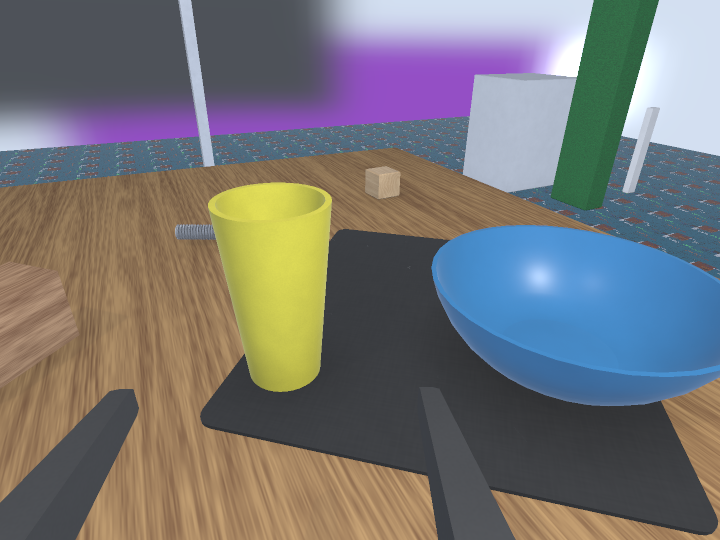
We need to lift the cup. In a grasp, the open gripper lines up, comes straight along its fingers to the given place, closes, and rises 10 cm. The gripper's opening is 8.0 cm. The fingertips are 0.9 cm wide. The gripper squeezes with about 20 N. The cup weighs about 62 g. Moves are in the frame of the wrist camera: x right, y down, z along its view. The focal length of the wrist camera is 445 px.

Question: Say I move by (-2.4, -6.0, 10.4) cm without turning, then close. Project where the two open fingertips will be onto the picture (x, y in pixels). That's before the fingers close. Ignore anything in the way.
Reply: (191, 223) and (346, 224)

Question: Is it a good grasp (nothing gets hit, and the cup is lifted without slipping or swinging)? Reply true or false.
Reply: true

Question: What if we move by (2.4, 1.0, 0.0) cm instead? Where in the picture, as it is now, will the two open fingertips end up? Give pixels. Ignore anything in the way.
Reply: (220, 434) and (500, 431)

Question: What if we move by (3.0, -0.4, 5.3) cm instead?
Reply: (276, 351) and (474, 350)

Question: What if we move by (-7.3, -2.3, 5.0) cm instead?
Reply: (13, 304) and (217, 304)

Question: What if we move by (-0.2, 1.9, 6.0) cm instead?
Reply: (202, 401) and (393, 400)
